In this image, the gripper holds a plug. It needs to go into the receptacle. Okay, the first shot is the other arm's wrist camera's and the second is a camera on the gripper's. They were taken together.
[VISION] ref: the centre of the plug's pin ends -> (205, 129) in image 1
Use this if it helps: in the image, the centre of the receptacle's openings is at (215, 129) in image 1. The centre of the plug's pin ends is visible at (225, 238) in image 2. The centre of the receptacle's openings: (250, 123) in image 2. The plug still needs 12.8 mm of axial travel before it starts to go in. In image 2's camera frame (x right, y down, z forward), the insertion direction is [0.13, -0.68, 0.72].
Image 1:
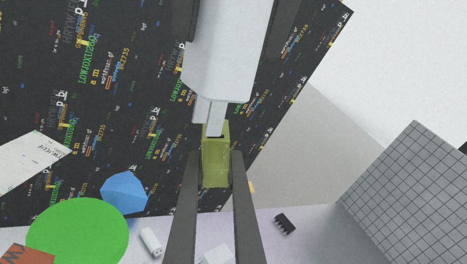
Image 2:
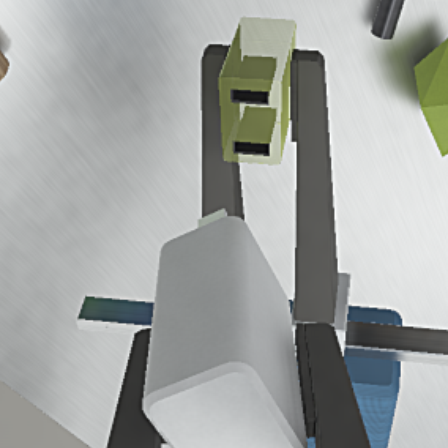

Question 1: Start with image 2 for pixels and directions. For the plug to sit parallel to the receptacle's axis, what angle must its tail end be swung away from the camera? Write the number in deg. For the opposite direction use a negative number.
12
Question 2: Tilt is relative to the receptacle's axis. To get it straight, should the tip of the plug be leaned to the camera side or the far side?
Lean it 12° to the camera side.
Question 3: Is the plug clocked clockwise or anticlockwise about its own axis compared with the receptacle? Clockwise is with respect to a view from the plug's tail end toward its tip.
Anticlockwise
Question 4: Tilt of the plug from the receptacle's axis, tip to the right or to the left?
Left
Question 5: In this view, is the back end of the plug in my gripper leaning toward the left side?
No
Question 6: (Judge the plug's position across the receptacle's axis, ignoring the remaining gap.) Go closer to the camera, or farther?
Closer.
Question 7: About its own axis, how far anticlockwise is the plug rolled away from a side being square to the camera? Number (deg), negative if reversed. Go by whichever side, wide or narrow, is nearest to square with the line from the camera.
26
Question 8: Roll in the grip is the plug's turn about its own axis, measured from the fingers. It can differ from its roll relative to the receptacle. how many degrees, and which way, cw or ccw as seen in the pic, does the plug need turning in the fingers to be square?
25° cw
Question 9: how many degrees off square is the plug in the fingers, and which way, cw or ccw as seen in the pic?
25° ccw
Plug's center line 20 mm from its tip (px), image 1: (215, 79)
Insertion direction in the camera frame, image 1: [-0.04, 0.85, 0.52]
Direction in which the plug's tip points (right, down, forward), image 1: [-0.22, 0.91, 0.35]
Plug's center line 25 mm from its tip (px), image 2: (226, 304)
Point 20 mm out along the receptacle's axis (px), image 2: (234, 179)
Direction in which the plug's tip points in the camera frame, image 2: [-0.07, -0.55, 0.83]
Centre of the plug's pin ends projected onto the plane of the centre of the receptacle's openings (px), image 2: (235, 202)
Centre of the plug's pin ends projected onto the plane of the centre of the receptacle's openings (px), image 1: (205, 155)
